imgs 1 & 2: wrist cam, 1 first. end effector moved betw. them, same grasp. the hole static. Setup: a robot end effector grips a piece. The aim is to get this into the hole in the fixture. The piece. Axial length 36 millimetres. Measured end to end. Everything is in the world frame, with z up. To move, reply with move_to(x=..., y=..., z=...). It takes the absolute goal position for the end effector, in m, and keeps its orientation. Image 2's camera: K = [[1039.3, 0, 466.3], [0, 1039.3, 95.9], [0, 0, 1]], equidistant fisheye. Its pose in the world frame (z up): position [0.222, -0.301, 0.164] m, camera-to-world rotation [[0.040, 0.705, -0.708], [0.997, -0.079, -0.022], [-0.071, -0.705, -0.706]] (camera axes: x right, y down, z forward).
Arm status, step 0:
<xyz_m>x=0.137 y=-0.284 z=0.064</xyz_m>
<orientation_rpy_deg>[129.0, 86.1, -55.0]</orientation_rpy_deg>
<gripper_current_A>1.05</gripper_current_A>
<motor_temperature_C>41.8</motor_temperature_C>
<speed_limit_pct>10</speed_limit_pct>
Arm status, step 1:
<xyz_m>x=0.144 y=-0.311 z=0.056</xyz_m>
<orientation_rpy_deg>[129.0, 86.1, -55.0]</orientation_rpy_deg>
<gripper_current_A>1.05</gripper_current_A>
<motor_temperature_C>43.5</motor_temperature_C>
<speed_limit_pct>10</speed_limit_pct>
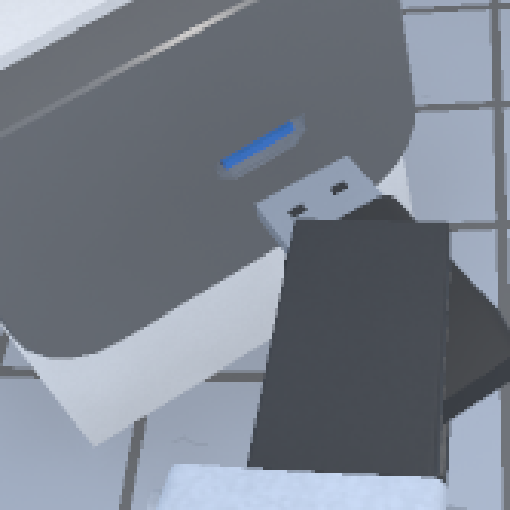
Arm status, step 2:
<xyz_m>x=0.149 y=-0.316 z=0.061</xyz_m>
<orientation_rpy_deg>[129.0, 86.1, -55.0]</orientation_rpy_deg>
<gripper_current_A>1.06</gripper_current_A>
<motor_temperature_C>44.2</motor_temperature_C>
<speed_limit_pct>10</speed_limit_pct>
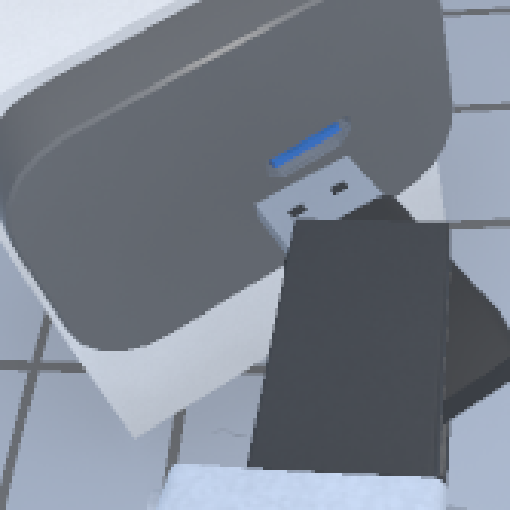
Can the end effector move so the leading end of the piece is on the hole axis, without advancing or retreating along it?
move_to(x=0.145, y=-0.311, z=0.054)
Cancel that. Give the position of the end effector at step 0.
x=0.137 y=-0.284 z=0.064
